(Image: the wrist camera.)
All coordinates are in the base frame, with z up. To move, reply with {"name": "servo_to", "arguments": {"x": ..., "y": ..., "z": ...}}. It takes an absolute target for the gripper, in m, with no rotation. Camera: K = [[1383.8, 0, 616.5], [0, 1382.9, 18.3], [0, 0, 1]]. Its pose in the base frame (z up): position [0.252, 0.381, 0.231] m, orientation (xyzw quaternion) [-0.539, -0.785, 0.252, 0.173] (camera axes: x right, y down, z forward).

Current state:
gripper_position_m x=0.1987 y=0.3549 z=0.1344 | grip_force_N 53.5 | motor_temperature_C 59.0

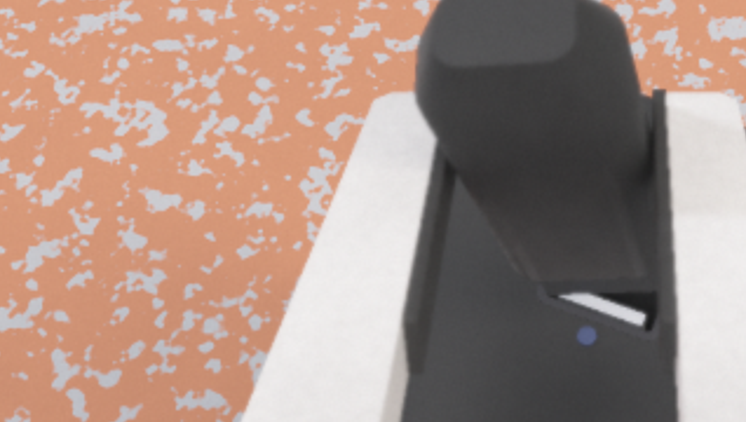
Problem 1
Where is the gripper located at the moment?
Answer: x=0.1987 y=0.3549 z=0.1344

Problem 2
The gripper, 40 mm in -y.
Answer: {"name": "servo_to", "arguments": {"x": 0.1987, "y": 0.3149, "z": 0.1344}}
